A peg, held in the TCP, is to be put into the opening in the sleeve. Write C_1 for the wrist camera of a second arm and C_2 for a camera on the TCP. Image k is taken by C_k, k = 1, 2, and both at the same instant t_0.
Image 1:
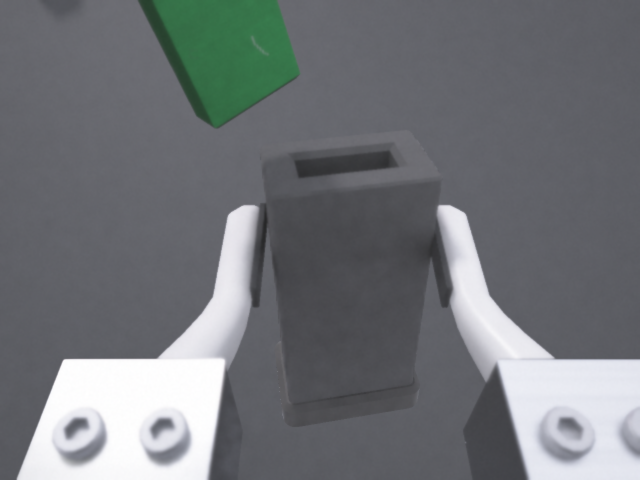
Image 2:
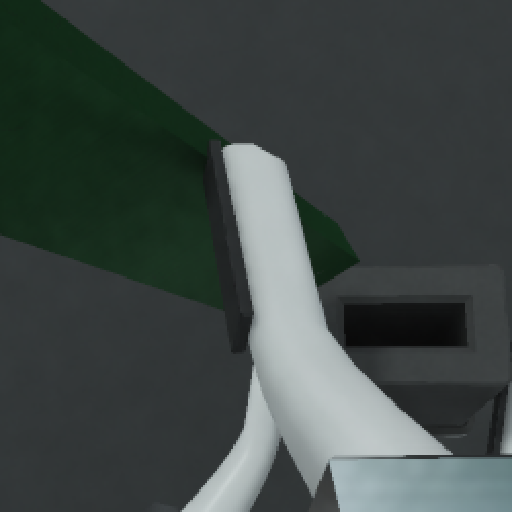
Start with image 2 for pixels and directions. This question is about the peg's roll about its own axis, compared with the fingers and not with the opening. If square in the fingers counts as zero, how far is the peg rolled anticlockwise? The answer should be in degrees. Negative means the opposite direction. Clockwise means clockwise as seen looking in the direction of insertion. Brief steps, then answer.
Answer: Across its tip, its midline runs from [253, 301] to [346, 245]
Square in the fingers, that would run from [246, 279] to [353, 269]
So it's rolled about 26° anticlockwise
So: 26
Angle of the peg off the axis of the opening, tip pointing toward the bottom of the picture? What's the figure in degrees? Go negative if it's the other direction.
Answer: -4
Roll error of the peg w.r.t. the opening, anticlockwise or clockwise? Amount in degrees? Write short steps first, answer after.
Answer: Across its tip, its midline runs from [253, 301] to [346, 245]
Matched to the opening, that would run from [246, 277] to [353, 270]
So it's rolled about 28° anticlockwise
So: Anticlockwise, 28 degrees
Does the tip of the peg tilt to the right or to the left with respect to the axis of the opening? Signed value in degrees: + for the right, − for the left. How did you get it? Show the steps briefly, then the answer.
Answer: Tip at [298, 274]
50 mm back along its center line: [129, 186]
If it were straight, that would be at [282, 124]
The difference has a component of 158.1 px to the left
At about 12.33 px/mm, that's 158.1 / 12.33 = 12.8 mm
Its tail end leans asin(12.8 / 50) = 15° that way, so its tip points to the right
So: 15
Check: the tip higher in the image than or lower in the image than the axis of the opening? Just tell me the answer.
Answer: Higher
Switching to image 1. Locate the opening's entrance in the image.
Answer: [346, 159]
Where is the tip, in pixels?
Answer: [250, 98]
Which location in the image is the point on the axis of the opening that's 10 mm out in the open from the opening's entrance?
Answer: [346, 93]
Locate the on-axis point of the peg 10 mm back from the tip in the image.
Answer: [222, 29]
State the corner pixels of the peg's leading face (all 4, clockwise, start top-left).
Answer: [203, 119], [279, 71], [295, 78], [218, 128]
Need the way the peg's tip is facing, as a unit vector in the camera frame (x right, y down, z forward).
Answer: [0.26, 0.67, 0.69]
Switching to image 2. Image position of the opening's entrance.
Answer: [404, 323]
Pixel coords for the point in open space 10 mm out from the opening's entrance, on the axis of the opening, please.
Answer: [410, 307]
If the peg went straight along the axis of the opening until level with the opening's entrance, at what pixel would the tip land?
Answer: [300, 290]
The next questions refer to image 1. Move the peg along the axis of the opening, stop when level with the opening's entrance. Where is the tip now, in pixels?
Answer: [256, 153]
